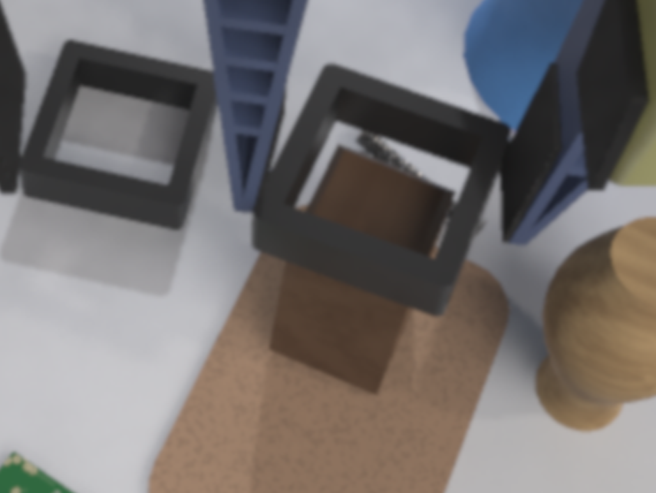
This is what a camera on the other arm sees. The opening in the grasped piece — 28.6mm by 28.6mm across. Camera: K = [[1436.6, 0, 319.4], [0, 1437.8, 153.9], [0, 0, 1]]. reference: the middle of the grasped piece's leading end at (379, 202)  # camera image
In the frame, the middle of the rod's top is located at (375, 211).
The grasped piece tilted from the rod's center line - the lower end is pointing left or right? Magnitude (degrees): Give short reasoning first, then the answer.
Lower end at (379, 202)
10 mm back along its center line: (384, 173)
If it were straight, that would be at (387, 174)
The difference has a component of 3.1 px left
At about 5.44 px/mm, that's 3.1 / 5.44 = 0.6 mm
Its top leans asin(0.6 / 10) = 3° that way, so its lower end points right
Final answer: right, 3°

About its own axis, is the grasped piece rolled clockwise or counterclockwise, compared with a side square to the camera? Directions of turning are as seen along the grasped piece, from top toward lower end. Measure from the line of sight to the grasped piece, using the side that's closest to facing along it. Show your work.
Across its lower end, its midline runs from (286, 169) to (474, 237)
Square to the camera, that would run from (280, 185) to (478, 220)
So it's rolled about 12° clockwise
Final answer: clockwise

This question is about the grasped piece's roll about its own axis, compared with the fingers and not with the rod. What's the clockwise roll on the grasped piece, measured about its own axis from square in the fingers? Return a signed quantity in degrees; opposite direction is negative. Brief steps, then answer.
Across its lower end, its midline runs from (286, 169) to (474, 237)
Square in the fingers, that would run from (279, 196) to (479, 209)
So it's rolled about 19° clockwise
Final answer: +19
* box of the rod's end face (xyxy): [303, 149, 445, 277]
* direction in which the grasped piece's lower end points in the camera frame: [-0.06, 0.56, 0.83]
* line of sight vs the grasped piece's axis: 33°
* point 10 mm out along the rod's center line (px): (383, 184)
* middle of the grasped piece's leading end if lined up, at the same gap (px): (378, 203)
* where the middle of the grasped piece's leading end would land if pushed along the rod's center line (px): (376, 211)
